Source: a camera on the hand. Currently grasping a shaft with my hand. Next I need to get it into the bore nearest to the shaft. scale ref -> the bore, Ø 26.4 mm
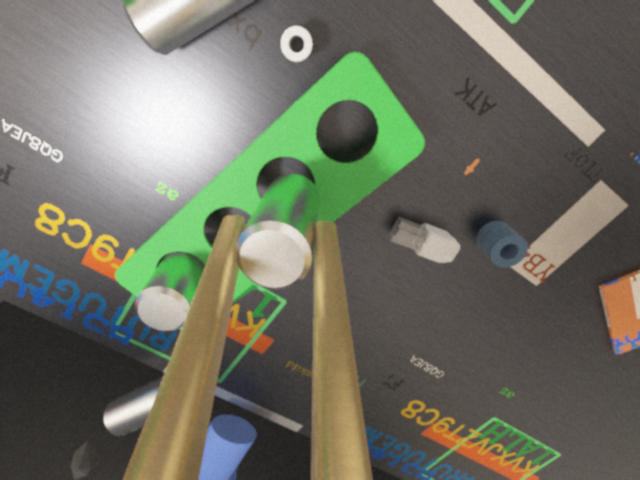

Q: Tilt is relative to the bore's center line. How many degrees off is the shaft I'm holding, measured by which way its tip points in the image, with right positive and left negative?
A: 5°
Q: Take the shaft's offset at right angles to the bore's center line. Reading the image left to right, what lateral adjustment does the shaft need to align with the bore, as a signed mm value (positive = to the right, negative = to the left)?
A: -4.1 mm
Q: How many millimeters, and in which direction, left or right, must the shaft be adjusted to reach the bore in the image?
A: 4.1 mm, left
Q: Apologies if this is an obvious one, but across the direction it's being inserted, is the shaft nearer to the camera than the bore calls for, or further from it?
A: further
